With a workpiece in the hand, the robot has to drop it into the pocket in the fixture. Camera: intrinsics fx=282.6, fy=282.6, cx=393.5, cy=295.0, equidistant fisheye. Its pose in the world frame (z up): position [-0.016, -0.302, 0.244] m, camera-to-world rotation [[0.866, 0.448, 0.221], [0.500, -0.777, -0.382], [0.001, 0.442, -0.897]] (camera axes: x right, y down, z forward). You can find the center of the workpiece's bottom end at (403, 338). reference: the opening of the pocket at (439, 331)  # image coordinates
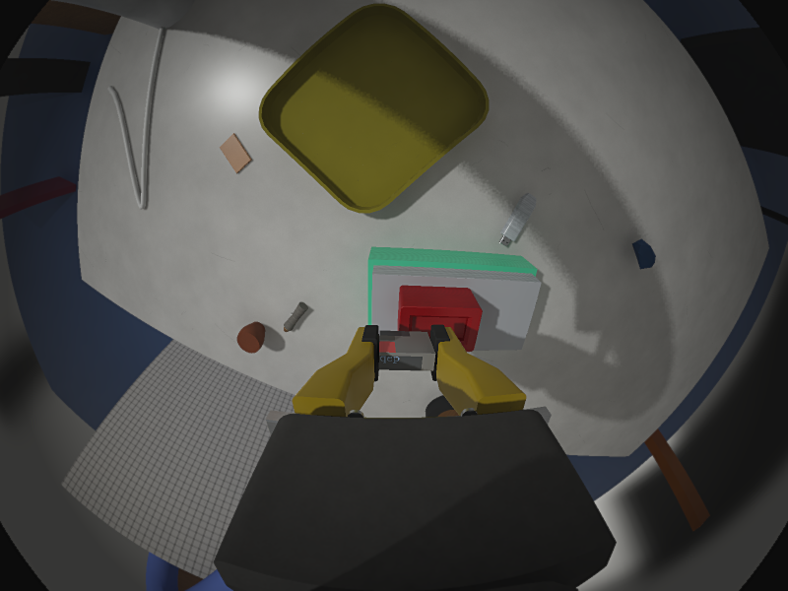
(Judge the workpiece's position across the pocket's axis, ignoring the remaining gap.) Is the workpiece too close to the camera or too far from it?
Too close
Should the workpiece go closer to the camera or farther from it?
Farther
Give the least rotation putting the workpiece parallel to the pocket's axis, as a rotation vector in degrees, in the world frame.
[11, 4, 0]
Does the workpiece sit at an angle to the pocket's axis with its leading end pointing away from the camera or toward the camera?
Away
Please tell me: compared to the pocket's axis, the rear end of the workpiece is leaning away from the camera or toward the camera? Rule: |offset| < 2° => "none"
Toward
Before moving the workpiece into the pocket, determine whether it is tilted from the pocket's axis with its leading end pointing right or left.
Left
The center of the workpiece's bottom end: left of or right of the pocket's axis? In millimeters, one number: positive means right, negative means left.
-21.5
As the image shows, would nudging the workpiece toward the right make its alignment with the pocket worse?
No
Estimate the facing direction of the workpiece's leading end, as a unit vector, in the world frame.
[0.06, -0.19, -0.98]
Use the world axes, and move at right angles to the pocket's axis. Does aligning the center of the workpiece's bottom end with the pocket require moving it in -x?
No
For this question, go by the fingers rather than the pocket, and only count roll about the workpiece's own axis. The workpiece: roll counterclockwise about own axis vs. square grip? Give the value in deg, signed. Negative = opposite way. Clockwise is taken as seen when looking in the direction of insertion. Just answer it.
-3
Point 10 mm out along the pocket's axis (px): (442, 340)
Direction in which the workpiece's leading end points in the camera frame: [-0.04, -0.26, 0.97]
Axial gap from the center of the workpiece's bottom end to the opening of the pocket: 10.2 mm
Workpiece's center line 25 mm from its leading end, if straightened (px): (404, 368)
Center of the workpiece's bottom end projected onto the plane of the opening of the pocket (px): (402, 328)
